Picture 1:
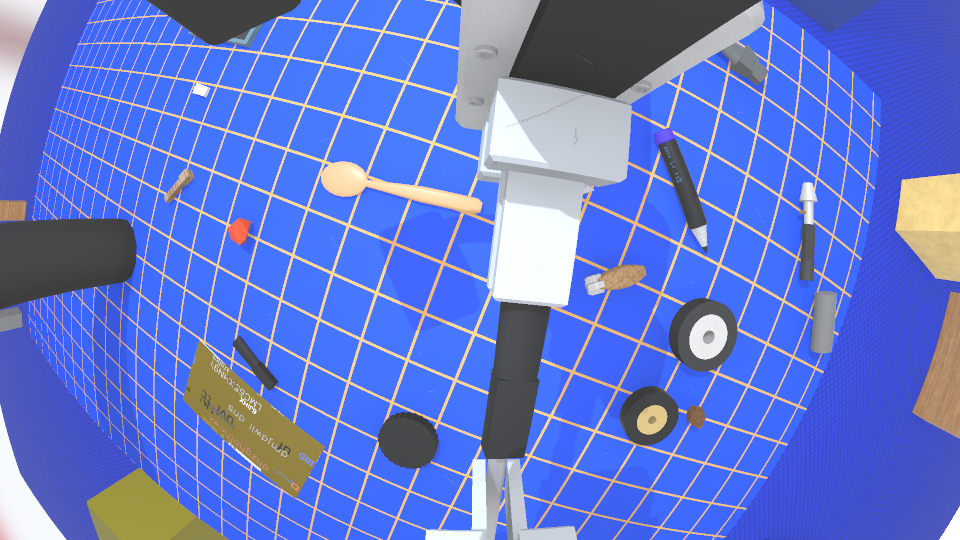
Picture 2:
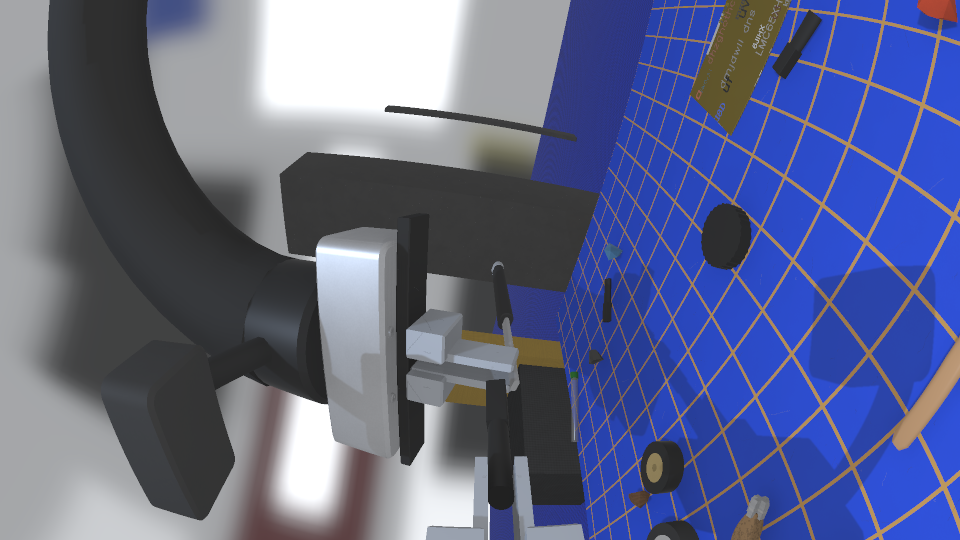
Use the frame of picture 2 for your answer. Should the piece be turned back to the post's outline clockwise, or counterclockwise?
clockwise
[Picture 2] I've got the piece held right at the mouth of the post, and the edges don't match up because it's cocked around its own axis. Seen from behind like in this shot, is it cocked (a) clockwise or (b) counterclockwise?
b
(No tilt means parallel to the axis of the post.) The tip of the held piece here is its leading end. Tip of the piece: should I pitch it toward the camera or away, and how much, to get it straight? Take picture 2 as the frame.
Away, 1.9°
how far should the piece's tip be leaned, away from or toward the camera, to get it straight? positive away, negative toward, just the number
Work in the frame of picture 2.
+1.9°
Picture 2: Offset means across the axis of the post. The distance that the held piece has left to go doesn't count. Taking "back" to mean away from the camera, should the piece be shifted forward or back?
back
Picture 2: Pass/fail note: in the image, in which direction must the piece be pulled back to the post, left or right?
Right
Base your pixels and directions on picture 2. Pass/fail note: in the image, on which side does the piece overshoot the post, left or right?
Left
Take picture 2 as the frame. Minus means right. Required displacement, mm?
-7.8 mm
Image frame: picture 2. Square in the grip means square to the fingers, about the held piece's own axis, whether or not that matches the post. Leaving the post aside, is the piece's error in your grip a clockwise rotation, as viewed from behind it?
No
